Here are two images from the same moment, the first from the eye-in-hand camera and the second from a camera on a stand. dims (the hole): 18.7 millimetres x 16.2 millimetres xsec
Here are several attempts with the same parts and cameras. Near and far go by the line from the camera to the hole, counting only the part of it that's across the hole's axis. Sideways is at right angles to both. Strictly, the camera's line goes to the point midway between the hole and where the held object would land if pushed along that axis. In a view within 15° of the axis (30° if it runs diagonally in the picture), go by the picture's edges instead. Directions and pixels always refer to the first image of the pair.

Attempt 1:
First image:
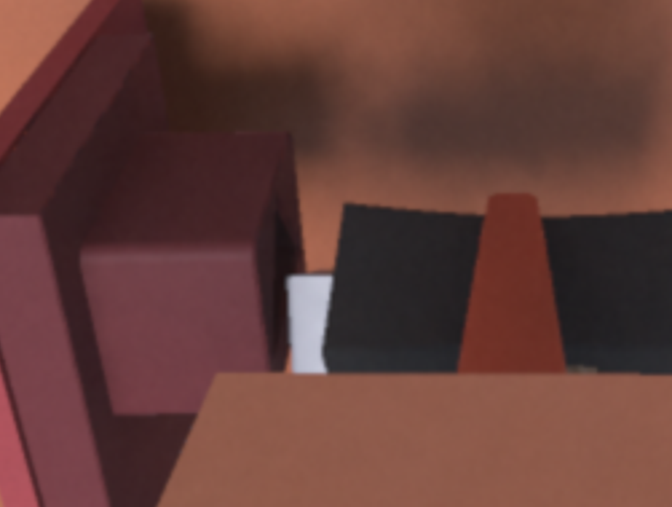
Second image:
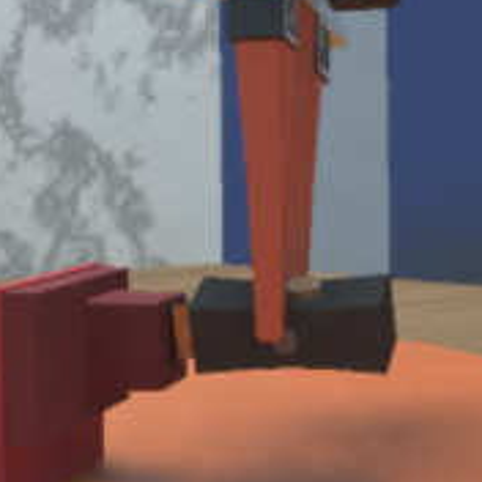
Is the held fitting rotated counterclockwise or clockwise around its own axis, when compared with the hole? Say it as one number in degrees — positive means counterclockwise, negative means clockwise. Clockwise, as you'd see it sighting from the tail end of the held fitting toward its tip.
19
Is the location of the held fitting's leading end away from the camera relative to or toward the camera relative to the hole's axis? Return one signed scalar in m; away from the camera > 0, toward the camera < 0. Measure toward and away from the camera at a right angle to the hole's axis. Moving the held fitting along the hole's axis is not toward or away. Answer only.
-0.0010
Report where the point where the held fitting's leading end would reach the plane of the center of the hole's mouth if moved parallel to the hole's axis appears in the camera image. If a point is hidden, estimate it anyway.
[279, 310]

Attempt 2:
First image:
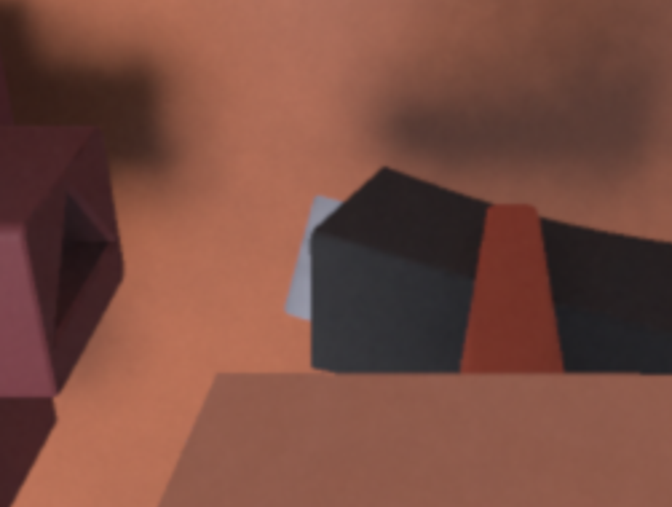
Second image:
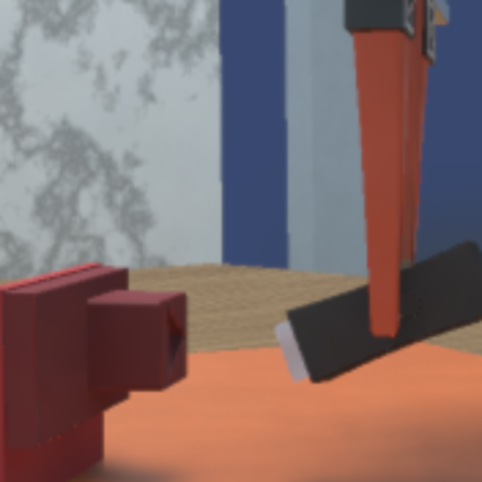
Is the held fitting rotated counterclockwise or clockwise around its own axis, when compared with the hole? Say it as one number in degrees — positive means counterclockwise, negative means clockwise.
-7
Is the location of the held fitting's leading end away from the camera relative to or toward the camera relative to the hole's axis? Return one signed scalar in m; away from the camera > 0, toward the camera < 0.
0.0031
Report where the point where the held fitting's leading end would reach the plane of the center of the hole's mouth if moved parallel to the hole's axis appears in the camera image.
[91, 251]

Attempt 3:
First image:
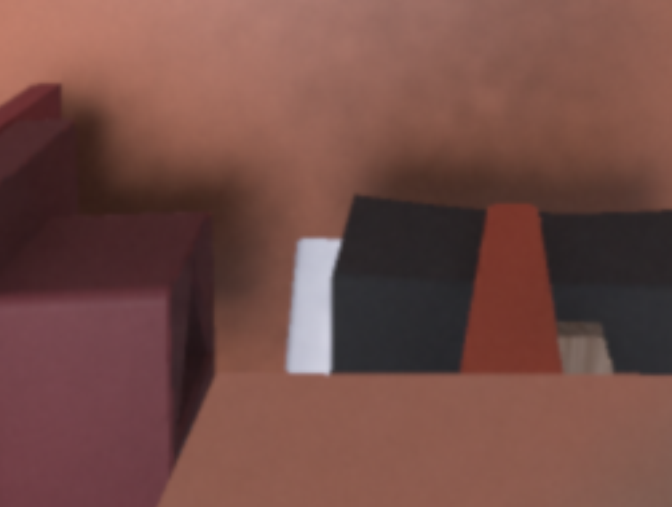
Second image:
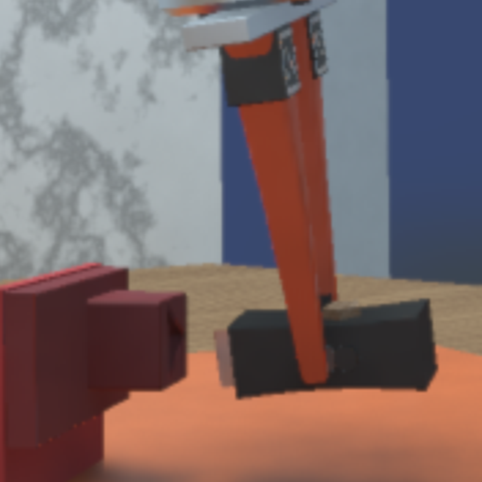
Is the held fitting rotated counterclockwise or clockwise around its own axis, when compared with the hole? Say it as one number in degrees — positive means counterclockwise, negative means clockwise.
8
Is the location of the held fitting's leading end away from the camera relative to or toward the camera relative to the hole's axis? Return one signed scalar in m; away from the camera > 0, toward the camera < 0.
0.0017
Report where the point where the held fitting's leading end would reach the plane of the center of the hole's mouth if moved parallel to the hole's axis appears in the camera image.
[201, 305]
